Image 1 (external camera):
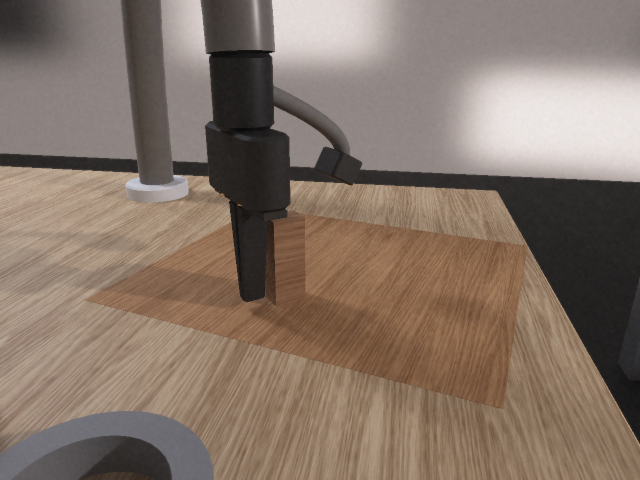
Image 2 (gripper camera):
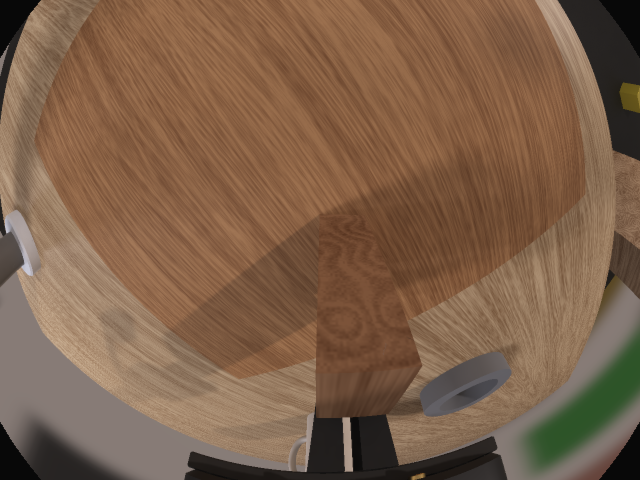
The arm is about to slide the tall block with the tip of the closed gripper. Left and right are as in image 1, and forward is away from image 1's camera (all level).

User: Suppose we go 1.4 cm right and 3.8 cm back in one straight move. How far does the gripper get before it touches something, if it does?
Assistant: All the way
